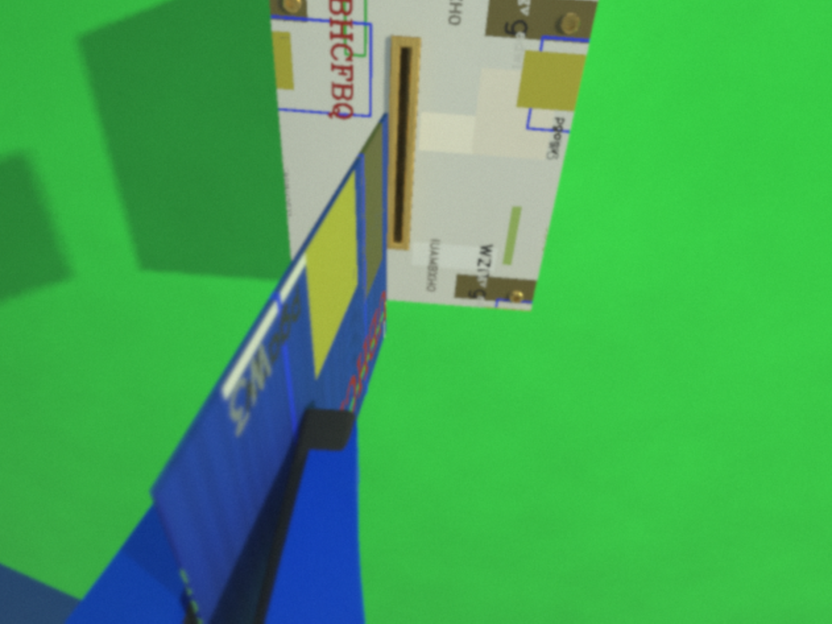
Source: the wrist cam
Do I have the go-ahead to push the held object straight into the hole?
Not yet. Swing the held object's rear end 6° to the right, pivoting on its tip. Then slide it straight in.
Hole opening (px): [400, 156]
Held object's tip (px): [385, 236]
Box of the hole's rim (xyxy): [392, 47, 410, 244]
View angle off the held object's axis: 32°
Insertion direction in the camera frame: [0.06, -0.61, 0.79]
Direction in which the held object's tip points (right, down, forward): [0.16, -0.59, 0.79]
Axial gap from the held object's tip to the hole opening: 42.4 mm
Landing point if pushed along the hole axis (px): [400, 156]
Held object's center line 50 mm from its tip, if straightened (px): [352, 407]
